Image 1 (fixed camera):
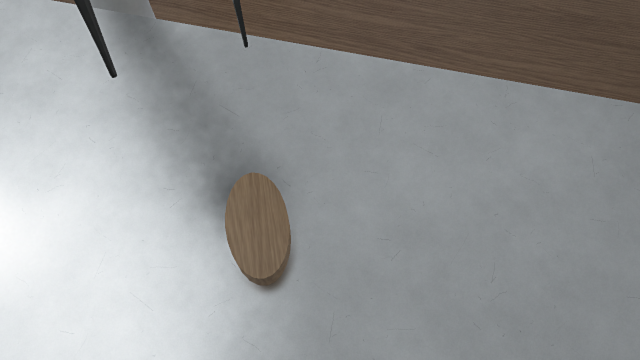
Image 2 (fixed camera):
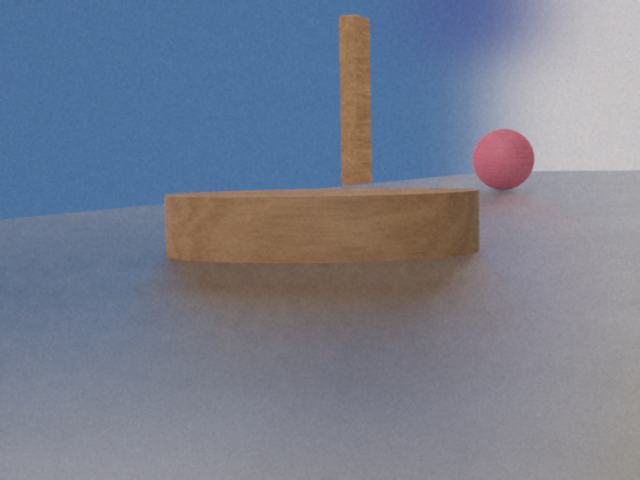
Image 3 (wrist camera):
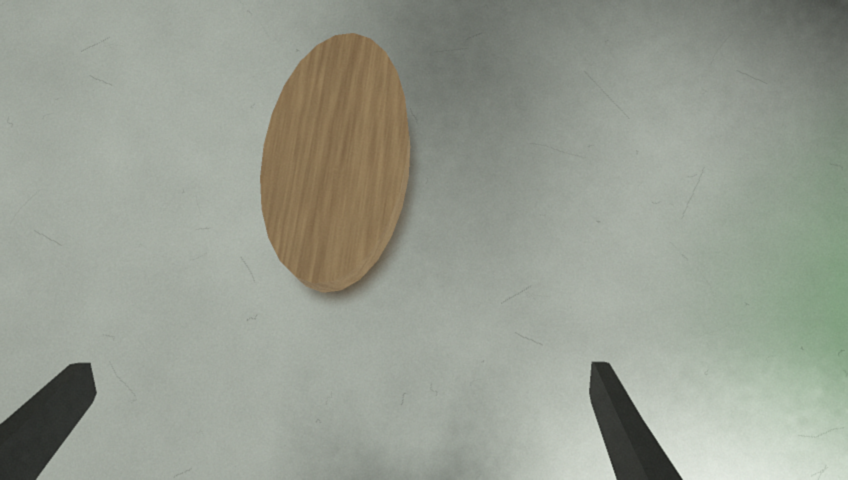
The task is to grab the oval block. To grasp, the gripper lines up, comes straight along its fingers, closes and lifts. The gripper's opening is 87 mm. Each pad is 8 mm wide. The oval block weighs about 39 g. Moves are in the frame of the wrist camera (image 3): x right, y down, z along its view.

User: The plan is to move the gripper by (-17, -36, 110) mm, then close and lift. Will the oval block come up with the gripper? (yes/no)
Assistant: no
